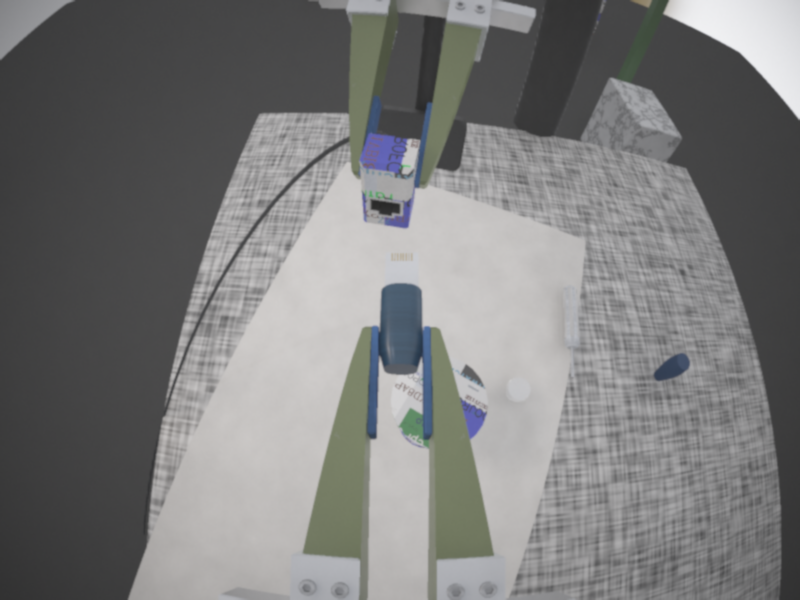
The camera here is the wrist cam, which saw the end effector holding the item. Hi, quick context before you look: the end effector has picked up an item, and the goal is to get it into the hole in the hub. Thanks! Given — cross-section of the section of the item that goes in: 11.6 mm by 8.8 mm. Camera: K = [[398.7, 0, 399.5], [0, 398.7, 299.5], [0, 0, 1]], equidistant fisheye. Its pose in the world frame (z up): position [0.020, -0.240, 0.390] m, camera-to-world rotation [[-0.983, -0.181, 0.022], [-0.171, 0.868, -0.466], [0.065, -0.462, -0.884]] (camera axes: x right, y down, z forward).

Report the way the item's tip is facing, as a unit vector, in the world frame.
[0.16, -0.99, -0.04]
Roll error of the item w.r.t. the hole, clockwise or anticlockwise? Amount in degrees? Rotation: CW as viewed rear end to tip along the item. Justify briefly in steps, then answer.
Across its tip, its midline runs from (386, 257) to (417, 257)
Matched to the hole, that would run from (386, 256) to (417, 257)
So it's rolled about 2° anticlockwise
=> anticlockwise, 2°
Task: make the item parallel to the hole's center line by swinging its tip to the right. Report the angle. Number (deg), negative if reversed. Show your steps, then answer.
Tip at (401, 257)
30 mm back along its center line: (401, 331)
If it were straight, that would be at (386, 333)
The difference has a component of 13.5 px to the right
At about 3.01 px/mm, that's 13.5 / 3.01 = 4.5 mm
Its rear end leans asin(4.5 / 30) = 9° that way, so its tip points to the left
=> 9
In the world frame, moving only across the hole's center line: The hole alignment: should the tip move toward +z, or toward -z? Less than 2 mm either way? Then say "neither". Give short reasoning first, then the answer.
Move to the right ≈ -10.4 mm, along [-1.00, 0.00, -0.08]
Move away from the viewer ≈ 0.9 mm, along [0.08, -0.06, -0.99]
z: -10.4 × -0.08 + 0.9 × -0.99 = -0.1 mm
=> neither
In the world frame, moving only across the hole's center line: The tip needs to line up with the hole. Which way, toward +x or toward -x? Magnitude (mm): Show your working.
Move to the right ≈ -10.4 mm, along [-1.00, 0.00, -0.08]
Move away from the viewer ≈ 0.9 mm, along [0.08, -0.06, -0.99]
x: -10.4 × -1.0 + 0.9 × 0.08 = 10.5 mm
=> +x, 10.5 mm
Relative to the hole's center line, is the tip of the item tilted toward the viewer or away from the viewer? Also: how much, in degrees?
away, 6°
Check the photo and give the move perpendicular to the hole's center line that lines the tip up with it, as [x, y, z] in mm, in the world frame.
[10.5, 0.0, 0.0]
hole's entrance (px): (385, 206)
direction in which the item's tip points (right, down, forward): [0.01, -0.87, 0.49]
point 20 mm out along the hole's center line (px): (374, 248)
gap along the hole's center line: 21.7 mm
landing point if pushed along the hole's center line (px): (411, 211)
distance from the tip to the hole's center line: 10.5 mm
